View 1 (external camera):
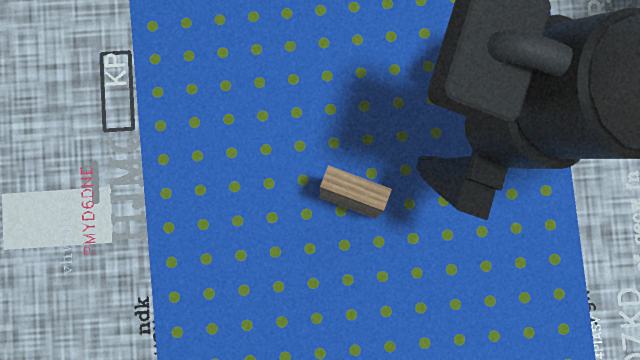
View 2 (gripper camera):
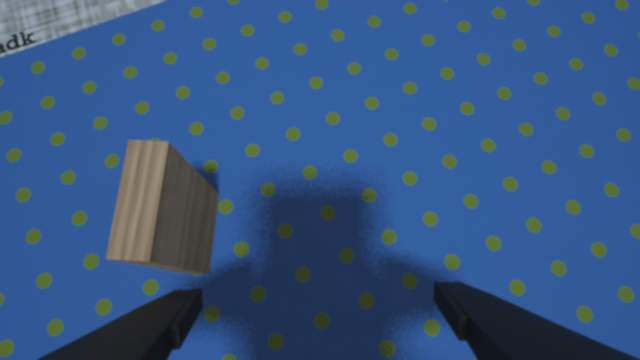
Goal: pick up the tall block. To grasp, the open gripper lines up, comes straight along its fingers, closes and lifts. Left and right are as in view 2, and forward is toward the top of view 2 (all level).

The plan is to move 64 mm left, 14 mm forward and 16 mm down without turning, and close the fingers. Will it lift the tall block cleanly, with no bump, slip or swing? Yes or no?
Yes
